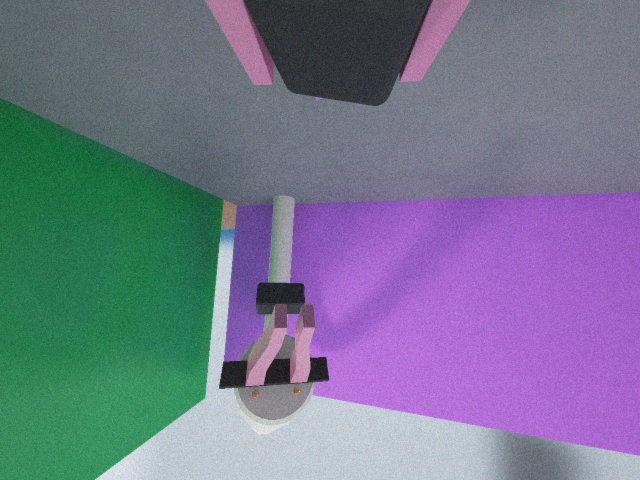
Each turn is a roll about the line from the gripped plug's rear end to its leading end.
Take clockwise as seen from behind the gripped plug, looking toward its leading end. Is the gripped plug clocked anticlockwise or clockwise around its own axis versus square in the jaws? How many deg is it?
clockwise, 10 degrees
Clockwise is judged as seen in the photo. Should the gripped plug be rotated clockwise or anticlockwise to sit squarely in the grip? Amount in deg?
anticlockwise, 10 degrees
